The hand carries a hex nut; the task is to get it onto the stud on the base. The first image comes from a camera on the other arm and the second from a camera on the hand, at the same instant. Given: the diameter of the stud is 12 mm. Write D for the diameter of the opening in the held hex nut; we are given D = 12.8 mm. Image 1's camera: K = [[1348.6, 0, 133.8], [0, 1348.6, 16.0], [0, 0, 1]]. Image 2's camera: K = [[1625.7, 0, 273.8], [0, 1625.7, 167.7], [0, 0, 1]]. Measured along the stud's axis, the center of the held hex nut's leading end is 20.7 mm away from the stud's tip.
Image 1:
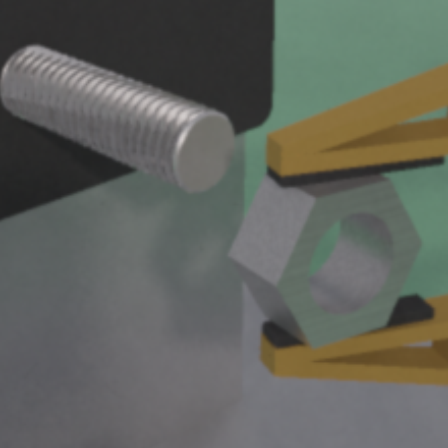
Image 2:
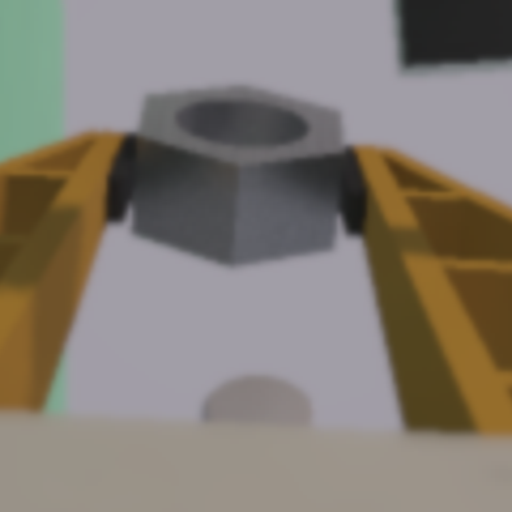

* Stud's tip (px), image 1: [206, 152]
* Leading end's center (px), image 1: [300, 234]
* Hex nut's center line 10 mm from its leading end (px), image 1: [350, 263]
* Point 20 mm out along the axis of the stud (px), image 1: [317, 197]
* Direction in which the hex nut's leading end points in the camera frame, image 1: [-0.50, -0.21, 0.84]
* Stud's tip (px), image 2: [259, 410]
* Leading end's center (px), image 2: [233, 220]
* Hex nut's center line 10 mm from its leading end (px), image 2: [242, 124]
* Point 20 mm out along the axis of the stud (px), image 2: [270, 251]
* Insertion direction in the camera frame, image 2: [-0.06, 0.84, 0.54]
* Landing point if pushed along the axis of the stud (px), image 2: [225, 383]
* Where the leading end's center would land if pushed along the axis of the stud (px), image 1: [186, 184]
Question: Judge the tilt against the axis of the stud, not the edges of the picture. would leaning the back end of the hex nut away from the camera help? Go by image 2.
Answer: no
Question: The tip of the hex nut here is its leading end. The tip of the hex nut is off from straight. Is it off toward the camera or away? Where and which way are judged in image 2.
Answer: toward
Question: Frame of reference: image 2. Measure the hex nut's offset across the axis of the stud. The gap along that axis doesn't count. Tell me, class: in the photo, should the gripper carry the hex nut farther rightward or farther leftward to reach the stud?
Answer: It should carry it farther rightward.
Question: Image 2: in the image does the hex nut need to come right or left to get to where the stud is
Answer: right
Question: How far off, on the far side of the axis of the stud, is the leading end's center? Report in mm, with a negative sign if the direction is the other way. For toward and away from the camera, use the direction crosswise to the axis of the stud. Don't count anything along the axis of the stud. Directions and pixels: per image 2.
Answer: 4
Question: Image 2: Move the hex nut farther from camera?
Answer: No
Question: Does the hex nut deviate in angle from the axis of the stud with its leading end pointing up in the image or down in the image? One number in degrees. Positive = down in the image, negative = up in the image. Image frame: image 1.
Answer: -4
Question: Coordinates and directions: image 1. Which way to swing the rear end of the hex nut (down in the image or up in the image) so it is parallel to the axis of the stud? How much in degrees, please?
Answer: 4 degrees up
